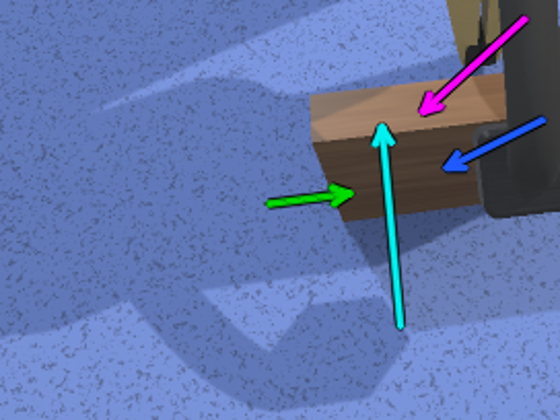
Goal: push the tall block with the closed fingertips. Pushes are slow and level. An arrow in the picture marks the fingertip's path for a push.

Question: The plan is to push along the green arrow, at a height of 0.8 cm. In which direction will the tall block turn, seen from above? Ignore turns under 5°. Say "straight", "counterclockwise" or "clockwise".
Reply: straight
